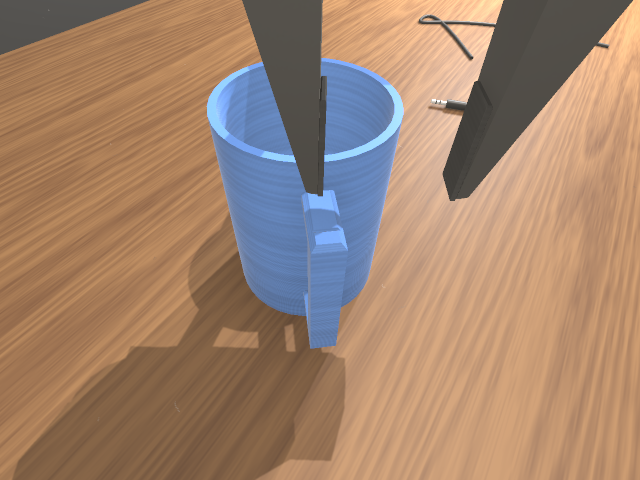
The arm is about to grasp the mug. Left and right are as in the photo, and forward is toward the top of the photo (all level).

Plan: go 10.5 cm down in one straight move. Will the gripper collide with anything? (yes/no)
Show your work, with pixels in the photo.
Path of the gripper's tip: [384, 185] to [352, 340]
Height above the table: 11.1 cm to 0.6 cm
After 1.8 cm, a finger hits the mug at [321, 212].
Answer: yes
